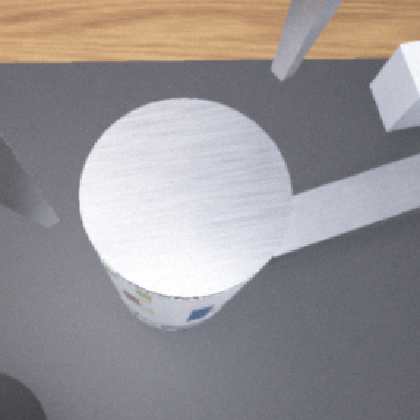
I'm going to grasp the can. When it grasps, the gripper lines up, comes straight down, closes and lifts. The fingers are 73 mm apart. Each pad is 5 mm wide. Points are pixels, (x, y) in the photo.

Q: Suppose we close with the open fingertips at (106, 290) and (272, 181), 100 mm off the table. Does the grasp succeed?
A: Yes.
